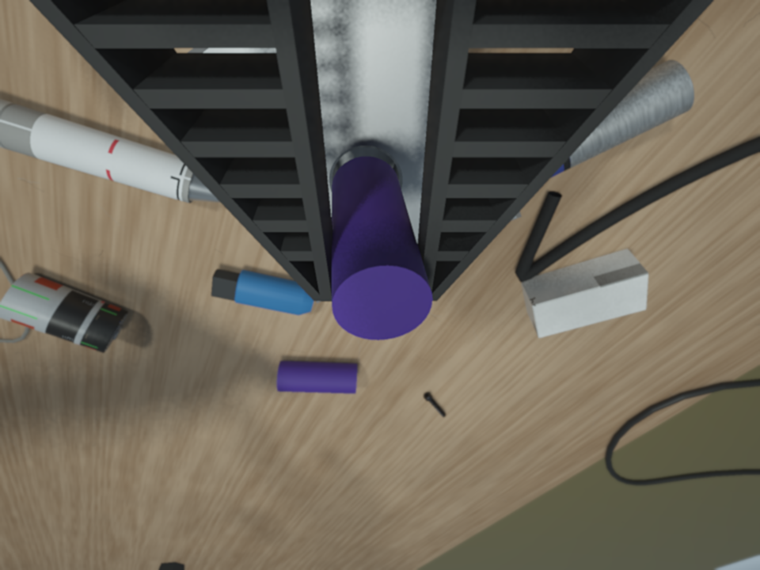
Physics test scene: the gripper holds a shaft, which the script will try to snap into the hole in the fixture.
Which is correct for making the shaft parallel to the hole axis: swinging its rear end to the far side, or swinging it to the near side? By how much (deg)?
0 degrees
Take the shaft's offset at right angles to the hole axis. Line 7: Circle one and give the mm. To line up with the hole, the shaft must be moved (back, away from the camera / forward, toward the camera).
Back, away from the camera, 5.4 mm
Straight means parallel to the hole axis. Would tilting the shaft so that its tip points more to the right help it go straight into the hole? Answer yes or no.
yes
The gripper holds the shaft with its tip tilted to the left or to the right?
The tip is tilted to the left.
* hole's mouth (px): (365,181)
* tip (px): (365,189)
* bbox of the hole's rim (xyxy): [332, 148, 399, 211]
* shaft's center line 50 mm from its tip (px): (382,303)
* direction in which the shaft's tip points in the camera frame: [-0.09, -0.64, 0.76]
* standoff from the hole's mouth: 15.8 mm
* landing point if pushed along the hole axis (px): (365,166)
